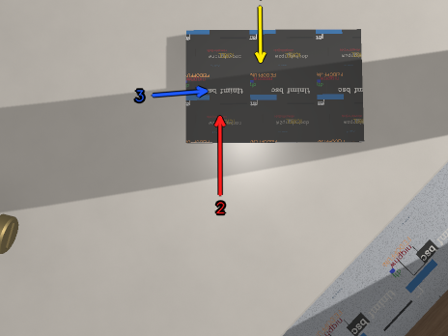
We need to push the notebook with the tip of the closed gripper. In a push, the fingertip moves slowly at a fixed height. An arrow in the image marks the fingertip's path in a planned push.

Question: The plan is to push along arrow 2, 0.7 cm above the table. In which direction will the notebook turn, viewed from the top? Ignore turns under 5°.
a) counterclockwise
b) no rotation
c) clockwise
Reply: c
